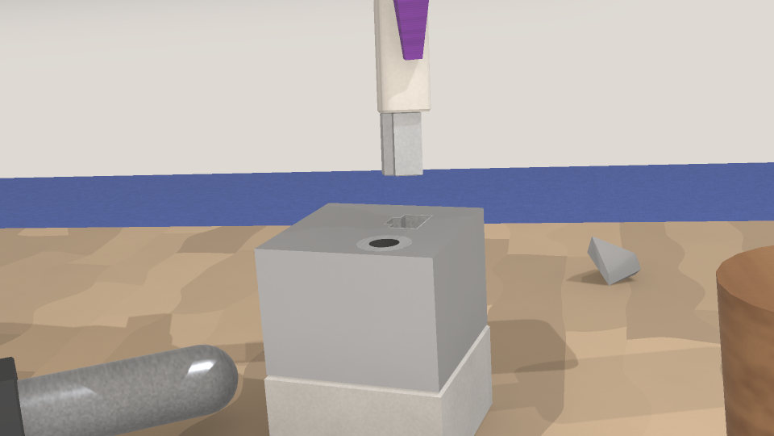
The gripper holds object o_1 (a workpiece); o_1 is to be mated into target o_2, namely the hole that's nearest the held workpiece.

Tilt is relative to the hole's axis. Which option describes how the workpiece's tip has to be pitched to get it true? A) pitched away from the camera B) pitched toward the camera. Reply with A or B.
A

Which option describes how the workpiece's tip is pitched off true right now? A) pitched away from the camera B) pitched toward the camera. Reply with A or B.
B

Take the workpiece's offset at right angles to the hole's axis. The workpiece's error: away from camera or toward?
Toward the camera.
